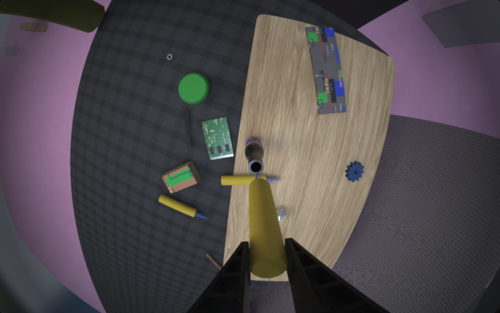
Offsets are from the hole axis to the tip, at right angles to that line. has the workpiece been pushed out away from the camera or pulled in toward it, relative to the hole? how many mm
pulled in toward the camera, 1.9 mm
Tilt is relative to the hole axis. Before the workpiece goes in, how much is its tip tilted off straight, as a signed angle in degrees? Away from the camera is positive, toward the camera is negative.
-2°
